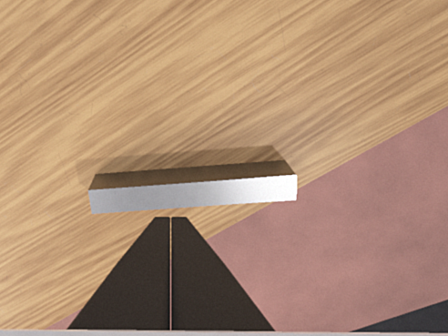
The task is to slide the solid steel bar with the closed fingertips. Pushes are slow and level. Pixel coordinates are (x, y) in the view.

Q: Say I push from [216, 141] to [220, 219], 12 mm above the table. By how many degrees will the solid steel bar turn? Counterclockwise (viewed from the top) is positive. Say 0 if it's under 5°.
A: -37
